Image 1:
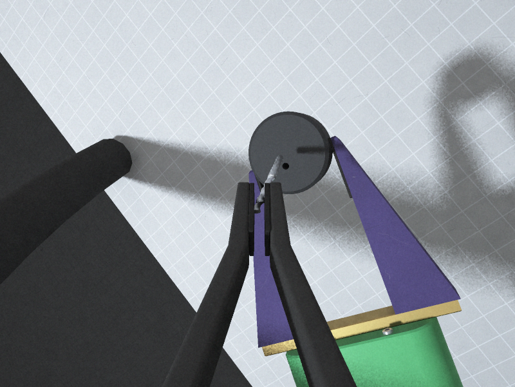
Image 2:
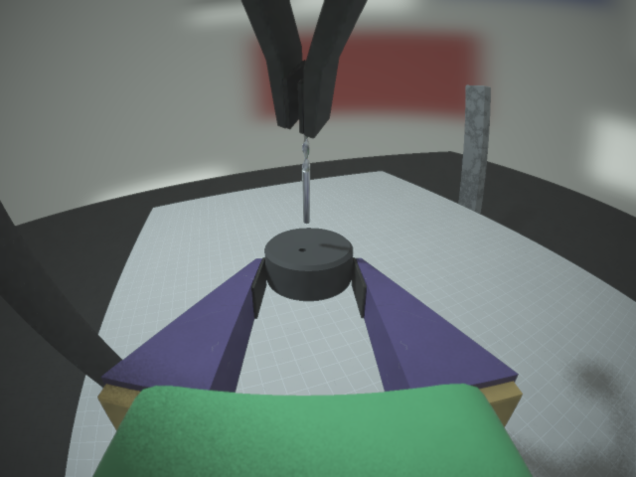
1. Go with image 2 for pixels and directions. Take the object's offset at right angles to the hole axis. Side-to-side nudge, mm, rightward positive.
-2.1 mm
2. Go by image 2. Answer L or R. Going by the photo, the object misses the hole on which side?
R
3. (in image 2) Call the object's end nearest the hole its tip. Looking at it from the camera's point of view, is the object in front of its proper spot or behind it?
behind
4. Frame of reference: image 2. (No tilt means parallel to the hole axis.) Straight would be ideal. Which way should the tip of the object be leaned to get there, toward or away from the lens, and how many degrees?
Toward the lens, 15°
